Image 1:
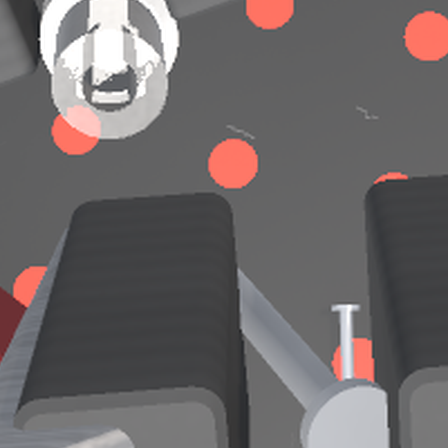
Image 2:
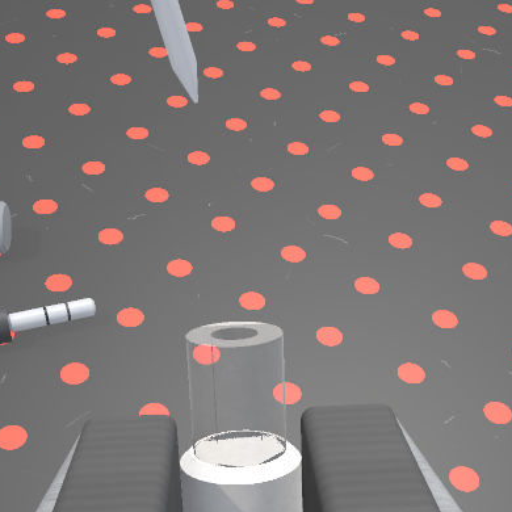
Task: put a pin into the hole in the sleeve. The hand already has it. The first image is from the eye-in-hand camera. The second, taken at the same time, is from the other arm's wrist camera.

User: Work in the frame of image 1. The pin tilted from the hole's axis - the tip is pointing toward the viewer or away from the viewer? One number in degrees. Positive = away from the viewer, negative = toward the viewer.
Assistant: 0

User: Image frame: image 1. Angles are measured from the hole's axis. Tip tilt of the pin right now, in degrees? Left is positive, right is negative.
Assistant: +16°

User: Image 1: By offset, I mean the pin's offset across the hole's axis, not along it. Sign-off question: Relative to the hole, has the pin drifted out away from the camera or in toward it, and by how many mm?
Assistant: Out away from the camera, 1.7 mm

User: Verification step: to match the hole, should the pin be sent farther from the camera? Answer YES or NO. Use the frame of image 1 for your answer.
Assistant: NO
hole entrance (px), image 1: (109, 85)
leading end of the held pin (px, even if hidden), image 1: (158, 203)
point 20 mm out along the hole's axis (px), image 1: (110, 172)
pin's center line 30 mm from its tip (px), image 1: (323, 396)
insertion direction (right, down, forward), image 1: [-0.17, -0.34, 0.92]
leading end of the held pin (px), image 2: (196, 102)
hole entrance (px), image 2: (234, 333)
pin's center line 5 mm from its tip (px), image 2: (179, 50)
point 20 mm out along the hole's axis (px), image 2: (224, 128)
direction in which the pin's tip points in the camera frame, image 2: [0.30, 0.93, 0.22]
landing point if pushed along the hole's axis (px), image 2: (209, 328)
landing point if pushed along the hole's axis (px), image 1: (149, 102)
